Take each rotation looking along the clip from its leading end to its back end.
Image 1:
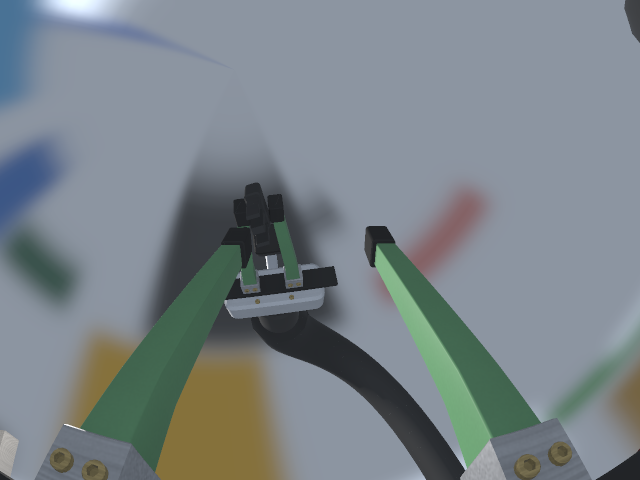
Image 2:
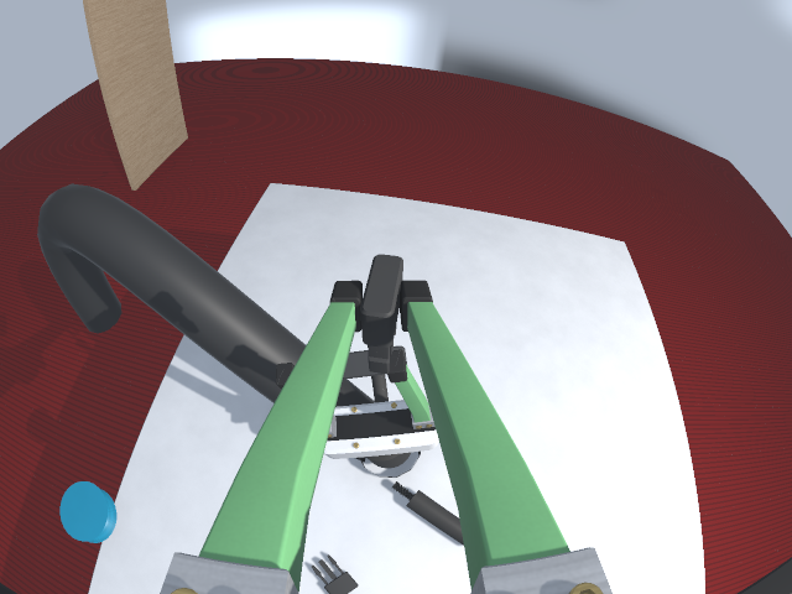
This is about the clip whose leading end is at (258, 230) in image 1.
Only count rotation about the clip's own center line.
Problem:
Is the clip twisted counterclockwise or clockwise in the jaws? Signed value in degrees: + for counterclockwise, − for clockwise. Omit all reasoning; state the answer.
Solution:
10.1
